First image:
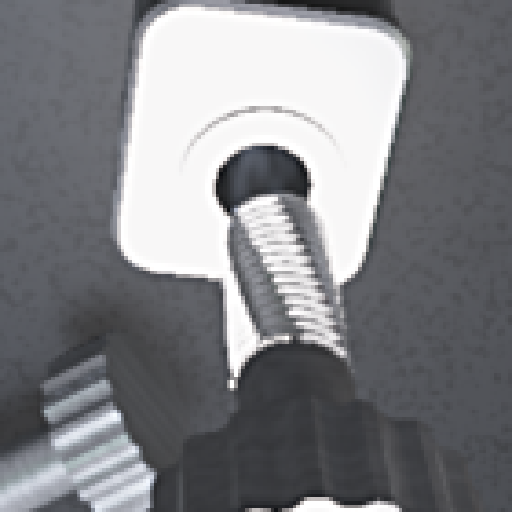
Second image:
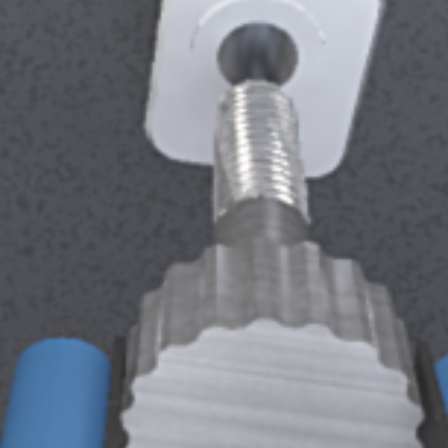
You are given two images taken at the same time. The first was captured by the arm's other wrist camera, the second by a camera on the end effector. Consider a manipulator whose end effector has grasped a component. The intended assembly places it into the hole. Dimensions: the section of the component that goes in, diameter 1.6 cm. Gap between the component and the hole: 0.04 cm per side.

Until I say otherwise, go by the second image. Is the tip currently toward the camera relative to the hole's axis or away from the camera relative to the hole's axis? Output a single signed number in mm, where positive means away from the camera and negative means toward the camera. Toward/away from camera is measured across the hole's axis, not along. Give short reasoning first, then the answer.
The second image: tip at (255, 114), hole at (257, 58)
The first image: tip at (275, 234), hole at (262, 186)
Let g be the gap along the axis, d the offset away from the second image's camera, and s the offset to the right in the second image
s ≈ -1.0 mm
In the second image it looks 10.7 mm out along the axis: 0.49 g + 0.87 d = 10.7
In the first image it looks 7.5 mm out along the axis: 0.51 g - 0.86 d - 0.03 s = 7.5
Solving: g = 18.1 mm, d = 2.1 mm
Answer: 2.1

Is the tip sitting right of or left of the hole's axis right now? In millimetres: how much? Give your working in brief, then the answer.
Tip at (255, 114), hole at (257, 58)
Gap along the axis ≈ 18.1 mm
Pushed straight in, it lands at (253, 67)
Its miss has a component of 4.6 px left
Scale that way ≈ 4.86 px/mm
Offset = 4.6 / 4.86 = 0.9 mm
Answer: left, 0.9 mm
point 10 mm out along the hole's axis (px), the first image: (266, 218)
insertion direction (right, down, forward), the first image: [0.00, -0.47, 0.88]
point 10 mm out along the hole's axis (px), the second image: (259, 83)
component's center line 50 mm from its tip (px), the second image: (264, 294)
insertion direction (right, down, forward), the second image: [0.06, -0.45, 0.89]
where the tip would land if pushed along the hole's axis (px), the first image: (267, 175)

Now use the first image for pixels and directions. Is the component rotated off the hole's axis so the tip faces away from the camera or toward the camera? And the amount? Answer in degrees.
0 deg

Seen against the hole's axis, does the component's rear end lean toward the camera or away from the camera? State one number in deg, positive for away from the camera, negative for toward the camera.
0

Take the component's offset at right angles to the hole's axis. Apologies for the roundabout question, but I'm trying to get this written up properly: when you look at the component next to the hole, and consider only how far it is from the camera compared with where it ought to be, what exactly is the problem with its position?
It's too close to the camera

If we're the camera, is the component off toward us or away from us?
toward us
